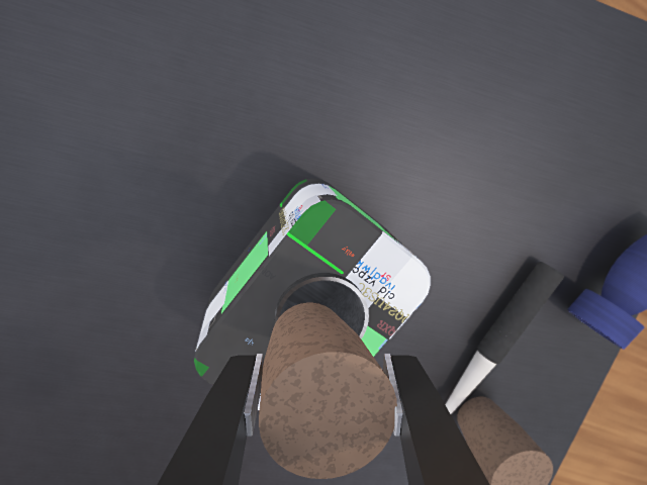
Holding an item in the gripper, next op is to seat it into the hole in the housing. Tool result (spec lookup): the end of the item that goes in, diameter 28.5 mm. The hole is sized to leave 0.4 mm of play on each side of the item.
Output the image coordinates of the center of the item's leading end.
(308, 337)
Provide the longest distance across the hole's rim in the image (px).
87 px
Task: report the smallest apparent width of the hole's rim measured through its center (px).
76 px
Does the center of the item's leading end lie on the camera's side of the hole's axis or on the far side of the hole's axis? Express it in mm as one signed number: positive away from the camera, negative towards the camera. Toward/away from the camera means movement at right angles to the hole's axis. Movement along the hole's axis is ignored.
-1.4
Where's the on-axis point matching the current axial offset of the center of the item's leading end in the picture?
(327, 336)
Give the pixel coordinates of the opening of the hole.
(322, 320)
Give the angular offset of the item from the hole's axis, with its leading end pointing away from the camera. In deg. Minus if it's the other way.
6
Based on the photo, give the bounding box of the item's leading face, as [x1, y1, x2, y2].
[271, 302, 343, 370]
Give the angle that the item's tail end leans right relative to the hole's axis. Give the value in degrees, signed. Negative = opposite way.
2
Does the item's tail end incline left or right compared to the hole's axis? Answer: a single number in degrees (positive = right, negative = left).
2
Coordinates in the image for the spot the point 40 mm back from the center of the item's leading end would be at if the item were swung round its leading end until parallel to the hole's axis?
(327, 430)
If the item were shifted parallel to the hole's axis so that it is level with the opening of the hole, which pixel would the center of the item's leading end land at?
(304, 321)
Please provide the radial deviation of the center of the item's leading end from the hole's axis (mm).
6.1 mm
